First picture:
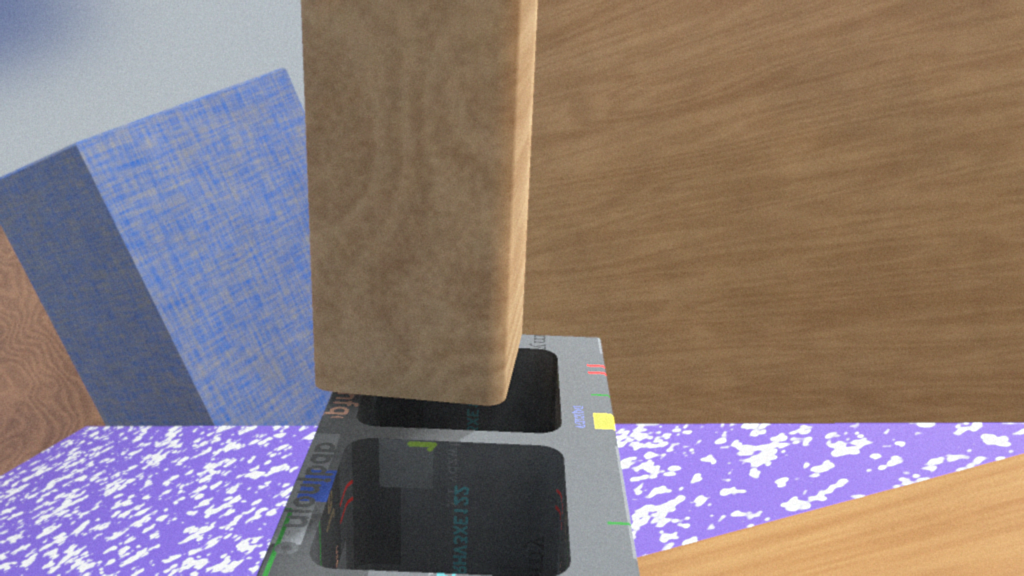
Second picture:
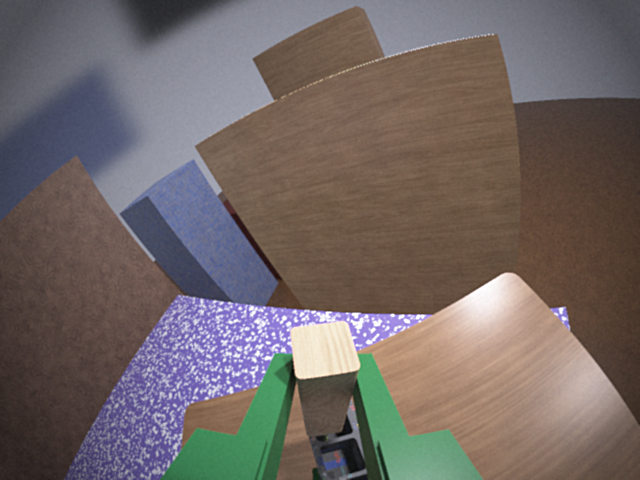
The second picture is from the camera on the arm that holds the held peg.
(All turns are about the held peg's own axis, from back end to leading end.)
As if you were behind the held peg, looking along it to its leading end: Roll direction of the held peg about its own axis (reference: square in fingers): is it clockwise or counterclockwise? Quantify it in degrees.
Counterclockwise, 10°
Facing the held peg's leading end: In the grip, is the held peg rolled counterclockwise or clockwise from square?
Clockwise
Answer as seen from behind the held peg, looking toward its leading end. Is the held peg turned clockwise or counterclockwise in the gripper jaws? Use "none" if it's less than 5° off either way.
Counterclockwise
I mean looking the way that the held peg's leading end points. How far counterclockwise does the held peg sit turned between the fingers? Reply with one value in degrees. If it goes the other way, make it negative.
+10
